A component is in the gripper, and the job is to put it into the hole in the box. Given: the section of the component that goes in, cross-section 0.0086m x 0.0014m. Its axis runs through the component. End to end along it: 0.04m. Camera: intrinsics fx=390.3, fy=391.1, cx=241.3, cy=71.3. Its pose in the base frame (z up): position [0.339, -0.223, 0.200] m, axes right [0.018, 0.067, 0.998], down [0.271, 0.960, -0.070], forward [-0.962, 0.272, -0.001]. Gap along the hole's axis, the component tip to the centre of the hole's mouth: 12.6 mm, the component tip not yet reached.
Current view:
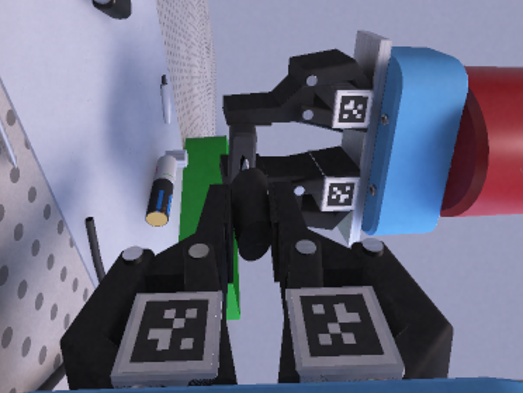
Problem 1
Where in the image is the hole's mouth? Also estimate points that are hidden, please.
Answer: (243, 166)

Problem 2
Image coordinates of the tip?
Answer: (243, 167)

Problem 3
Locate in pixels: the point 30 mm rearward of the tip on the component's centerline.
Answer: (251, 219)

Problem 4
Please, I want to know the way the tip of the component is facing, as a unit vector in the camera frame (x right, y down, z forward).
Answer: [-0.07, -0.28, 0.96]

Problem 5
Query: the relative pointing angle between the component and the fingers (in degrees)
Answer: 4 deg

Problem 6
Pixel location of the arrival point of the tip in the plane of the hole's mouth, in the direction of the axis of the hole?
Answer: (242, 152)

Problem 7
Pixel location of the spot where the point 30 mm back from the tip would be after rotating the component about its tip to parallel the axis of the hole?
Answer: (247, 218)

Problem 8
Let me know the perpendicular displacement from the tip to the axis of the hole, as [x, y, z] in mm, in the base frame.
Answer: [0.0, 6.3, -0.2]

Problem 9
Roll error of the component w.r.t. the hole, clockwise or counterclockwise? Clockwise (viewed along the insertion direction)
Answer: Clockwise

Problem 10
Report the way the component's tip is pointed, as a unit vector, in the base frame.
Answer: [-1.00, -0.01, -0.05]

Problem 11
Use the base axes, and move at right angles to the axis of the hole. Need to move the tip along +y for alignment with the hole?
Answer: Yes

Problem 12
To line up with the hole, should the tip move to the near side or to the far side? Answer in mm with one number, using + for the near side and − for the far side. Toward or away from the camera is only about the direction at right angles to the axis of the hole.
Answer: -6.3

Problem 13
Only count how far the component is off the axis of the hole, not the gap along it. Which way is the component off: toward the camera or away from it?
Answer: Toward the camera, 6.3 mm.

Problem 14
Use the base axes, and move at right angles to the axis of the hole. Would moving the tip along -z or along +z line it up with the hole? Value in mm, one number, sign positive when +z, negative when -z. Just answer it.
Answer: -0.2
